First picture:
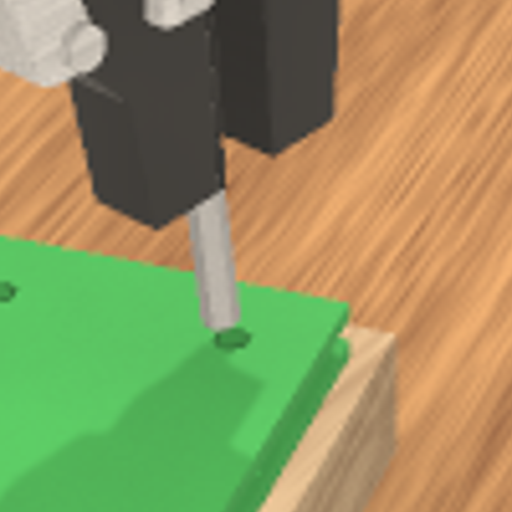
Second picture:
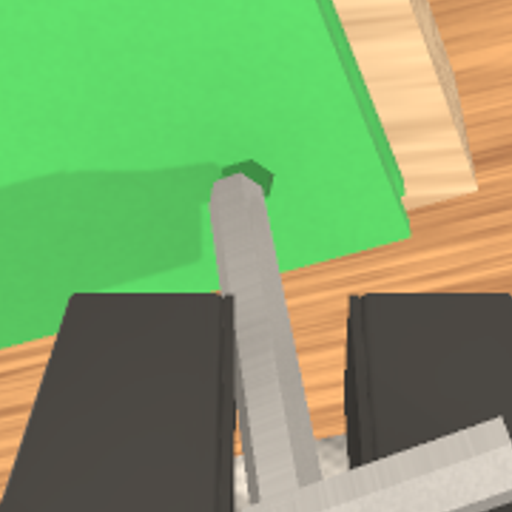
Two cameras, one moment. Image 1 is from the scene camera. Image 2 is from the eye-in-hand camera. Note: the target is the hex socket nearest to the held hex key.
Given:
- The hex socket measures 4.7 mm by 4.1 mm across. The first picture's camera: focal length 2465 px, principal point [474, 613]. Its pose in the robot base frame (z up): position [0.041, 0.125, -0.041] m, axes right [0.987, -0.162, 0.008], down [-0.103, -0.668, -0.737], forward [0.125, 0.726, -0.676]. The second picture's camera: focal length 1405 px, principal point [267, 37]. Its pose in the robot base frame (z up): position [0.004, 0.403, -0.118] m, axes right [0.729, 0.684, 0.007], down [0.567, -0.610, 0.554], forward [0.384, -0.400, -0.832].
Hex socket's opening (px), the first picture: [232, 338]
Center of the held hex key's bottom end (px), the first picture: [221, 323]
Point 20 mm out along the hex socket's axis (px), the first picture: [221, 186]
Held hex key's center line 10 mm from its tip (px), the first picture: [211, 240]
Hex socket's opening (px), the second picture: [246, 182]
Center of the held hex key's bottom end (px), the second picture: [235, 195]
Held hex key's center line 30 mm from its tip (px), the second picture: [279, 455]
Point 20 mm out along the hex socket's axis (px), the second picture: [244, 372]
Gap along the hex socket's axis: 2.3 mm
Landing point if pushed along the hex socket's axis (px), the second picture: [235, 176]
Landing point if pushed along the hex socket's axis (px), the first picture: [223, 340]
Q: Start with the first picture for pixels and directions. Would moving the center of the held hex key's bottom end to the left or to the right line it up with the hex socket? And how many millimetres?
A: Right, 1.0 mm
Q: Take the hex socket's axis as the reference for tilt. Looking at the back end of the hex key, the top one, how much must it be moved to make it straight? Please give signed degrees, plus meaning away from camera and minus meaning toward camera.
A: -11°
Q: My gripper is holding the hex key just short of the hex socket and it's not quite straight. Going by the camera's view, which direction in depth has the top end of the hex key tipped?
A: Away from the camera
